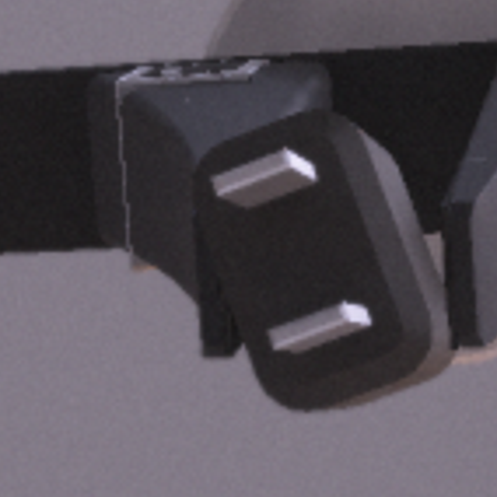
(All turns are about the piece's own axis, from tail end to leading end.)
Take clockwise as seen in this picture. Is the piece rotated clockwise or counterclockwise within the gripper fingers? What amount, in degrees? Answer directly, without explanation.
Counterclockwise, 18°
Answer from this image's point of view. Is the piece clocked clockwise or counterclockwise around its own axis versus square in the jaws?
Counterclockwise
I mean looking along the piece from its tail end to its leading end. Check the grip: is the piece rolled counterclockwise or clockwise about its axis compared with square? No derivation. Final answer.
Clockwise
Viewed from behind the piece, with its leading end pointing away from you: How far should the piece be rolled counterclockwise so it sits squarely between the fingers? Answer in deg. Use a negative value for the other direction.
18
